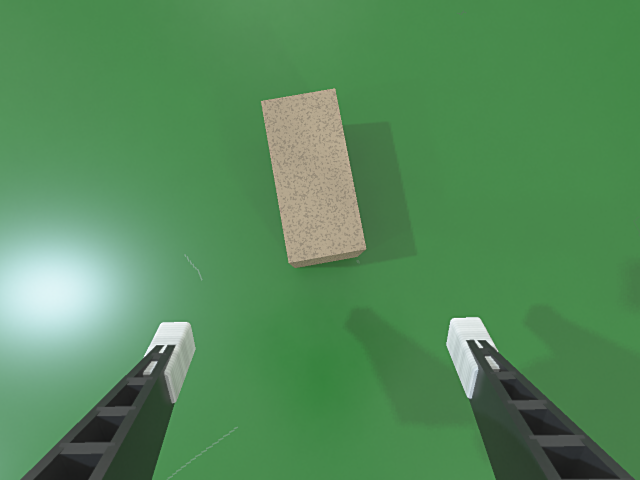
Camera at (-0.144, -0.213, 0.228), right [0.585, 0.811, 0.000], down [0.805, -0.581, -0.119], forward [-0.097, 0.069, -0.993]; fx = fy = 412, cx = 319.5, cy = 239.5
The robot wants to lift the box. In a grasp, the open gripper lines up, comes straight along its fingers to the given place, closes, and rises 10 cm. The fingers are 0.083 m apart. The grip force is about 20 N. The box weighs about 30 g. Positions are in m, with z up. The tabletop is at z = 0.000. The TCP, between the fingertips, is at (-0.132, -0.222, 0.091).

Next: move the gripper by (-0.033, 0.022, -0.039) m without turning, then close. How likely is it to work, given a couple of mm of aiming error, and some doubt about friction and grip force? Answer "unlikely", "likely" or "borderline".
unlikely
